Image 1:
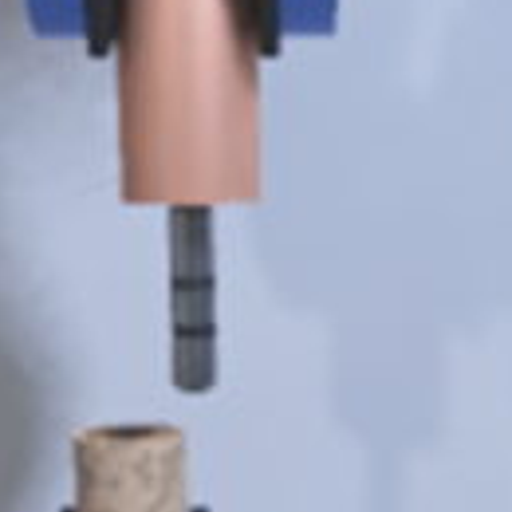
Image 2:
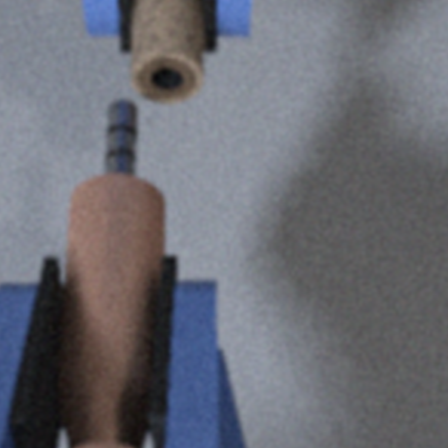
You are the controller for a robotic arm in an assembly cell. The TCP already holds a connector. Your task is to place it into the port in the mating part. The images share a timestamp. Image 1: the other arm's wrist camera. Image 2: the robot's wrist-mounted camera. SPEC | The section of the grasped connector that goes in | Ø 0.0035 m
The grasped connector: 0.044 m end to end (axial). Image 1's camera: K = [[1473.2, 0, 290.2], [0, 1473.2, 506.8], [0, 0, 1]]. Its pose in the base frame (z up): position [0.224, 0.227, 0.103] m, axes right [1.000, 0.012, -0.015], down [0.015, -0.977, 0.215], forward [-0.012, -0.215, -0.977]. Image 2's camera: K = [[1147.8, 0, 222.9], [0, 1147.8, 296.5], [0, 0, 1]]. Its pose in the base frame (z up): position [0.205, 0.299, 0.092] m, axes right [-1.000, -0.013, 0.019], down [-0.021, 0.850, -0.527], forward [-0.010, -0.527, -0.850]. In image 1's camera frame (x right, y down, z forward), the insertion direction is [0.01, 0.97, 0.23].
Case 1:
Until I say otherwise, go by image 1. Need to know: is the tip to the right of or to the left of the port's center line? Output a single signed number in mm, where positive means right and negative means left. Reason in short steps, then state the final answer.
Tip at (195, 390), port at (129, 432)
Gap along the axis ≈ 2.9 mm
Pushed straight in, it lands at (196, 428)
Its miss has a component of 67.1 px right
Scale that way ≈ 13.25 px/mm
Offset = 67.1 / 13.25 = 5.1 mm
So: 5.1
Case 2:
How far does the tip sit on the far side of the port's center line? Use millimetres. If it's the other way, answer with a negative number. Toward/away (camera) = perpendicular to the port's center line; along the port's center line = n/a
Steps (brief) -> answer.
Image 1: tip at (195, 390), port at (129, 432)
Image 2: tip at (123, 106), port at (167, 78)
Let g be the gap along the axis, d the offset away from image 1's camera, and s the offset to the right in image 1
s ≈ 5.1 mm
In image 1 it looks 3.0 mm out along the axis: 0.98 g + 0.18 d = 3.0
In image 2 it looks 3.2 mm out along the axis: 0.73 g + 0.68 d + 0.1 s = 3.2
Solving: g = 2.9 mm, d = 0.8 mm
So: 0.8
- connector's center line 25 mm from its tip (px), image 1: (187, 45)
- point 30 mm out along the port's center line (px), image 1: (115, 14)
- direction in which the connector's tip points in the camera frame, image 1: [0.01, 0.97, 0.23]
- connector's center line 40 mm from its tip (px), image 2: (107, 420)
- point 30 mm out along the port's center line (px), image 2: (160, 299)
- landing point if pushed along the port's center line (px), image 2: (124, 87)
